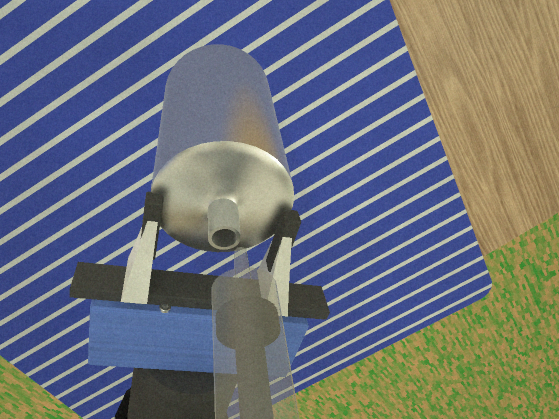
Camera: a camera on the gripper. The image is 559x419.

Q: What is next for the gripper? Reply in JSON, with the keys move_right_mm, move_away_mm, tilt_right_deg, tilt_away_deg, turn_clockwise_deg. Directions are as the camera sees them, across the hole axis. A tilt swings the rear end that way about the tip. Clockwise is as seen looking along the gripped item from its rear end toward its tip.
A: {"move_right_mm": -5.4, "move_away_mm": -3.1, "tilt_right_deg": -1, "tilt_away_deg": 0, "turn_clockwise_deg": 0}
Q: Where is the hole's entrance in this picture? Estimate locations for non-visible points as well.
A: (224, 238)
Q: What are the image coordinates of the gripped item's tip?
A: (240, 251)
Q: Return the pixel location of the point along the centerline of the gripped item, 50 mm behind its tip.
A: (253, 382)
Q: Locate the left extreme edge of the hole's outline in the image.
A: (211, 239)
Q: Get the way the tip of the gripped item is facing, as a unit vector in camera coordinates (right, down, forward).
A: [-0.05, -0.66, 0.75]
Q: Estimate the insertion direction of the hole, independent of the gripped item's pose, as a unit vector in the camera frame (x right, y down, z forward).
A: [-0.04, -0.66, 0.75]
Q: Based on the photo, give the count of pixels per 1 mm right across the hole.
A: 2.8
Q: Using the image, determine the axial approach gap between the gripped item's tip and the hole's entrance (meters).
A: 0.004 m
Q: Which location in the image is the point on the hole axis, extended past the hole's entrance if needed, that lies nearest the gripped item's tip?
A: (224, 246)
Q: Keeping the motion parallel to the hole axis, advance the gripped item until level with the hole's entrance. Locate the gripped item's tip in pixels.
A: (239, 243)
